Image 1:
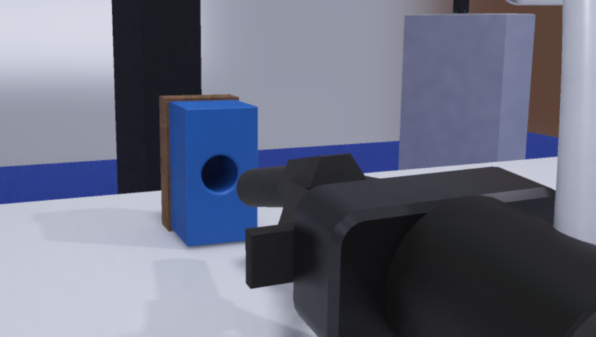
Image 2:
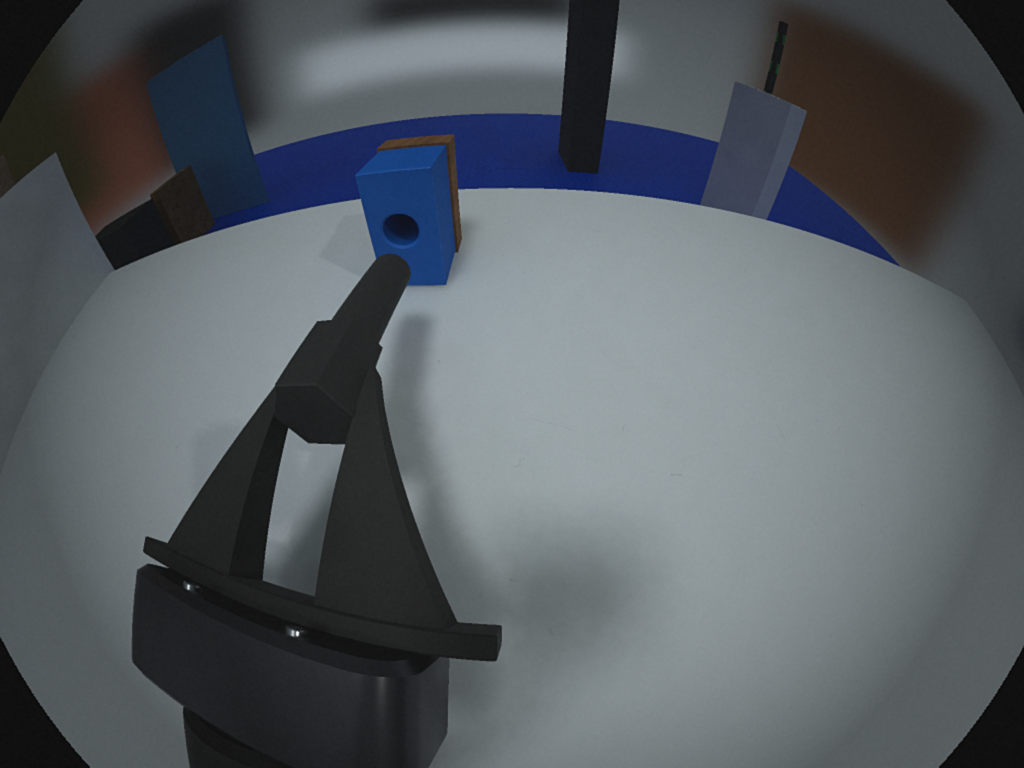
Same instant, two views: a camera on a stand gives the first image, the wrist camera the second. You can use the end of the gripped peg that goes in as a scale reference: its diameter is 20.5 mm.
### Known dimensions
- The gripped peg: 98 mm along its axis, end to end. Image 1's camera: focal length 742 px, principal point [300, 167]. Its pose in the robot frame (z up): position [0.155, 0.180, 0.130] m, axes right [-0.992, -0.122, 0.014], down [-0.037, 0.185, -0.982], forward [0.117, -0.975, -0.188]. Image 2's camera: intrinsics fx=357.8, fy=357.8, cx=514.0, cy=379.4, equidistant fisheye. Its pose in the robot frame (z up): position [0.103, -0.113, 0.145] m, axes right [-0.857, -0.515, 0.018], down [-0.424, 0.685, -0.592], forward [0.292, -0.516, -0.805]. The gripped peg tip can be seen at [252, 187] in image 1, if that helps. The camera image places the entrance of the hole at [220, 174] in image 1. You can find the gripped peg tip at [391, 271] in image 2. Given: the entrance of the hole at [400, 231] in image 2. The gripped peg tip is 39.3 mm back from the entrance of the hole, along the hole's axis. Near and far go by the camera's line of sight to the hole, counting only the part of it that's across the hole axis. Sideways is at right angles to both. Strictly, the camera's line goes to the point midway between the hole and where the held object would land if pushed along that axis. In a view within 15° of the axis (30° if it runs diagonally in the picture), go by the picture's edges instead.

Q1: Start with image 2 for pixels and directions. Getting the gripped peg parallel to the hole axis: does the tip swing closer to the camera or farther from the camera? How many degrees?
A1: 12° closer
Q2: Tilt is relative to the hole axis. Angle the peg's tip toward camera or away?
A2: toward
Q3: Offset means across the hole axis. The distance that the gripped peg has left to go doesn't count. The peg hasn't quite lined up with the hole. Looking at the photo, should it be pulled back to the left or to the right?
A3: It should be pulled back to the left.
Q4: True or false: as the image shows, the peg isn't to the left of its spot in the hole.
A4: True
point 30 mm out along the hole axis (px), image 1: [236, 184]
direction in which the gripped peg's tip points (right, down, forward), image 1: [-0.42, 0.04, 0.91]
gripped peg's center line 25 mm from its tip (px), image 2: [377, 294]
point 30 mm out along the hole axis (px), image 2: [385, 260]
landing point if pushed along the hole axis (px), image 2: [410, 231]
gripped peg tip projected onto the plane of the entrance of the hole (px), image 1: [231, 174]
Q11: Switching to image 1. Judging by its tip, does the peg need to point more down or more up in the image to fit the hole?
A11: up
